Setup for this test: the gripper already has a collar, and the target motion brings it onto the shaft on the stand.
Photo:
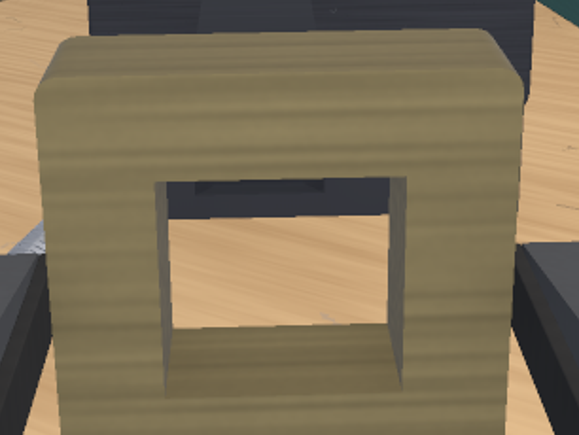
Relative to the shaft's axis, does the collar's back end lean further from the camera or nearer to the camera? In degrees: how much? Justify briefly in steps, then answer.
If it were straight, the collar would be seen about 28° from end-on
It's seen about 28° from end-on
Its back end leans 28 - 28 = 0°
So: 0 degrees

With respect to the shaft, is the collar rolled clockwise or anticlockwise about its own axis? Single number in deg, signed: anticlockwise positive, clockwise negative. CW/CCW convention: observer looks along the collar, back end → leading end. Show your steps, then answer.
Across its leading end, its midline runs from (69, 234) to (486, 224)
Matched to the shaft, that would run from (69, 234) to (486, 224)
So it's rolled about 0°
So: 0

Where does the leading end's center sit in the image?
(278, 229)

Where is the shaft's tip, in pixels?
(258, 143)

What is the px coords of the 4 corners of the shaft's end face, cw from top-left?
(212, 102), (303, 100), (303, 183), (214, 185)

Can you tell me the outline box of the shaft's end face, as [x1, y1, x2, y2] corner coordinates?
[212, 100, 303, 185]

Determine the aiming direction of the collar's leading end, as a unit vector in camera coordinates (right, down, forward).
[-0.03, -0.28, 0.96]

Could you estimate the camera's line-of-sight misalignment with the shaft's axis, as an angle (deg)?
24 degrees

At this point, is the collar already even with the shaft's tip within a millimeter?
No

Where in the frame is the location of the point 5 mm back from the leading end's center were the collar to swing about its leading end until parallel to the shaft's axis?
(280, 262)

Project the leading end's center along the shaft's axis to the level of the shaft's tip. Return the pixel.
(274, 144)
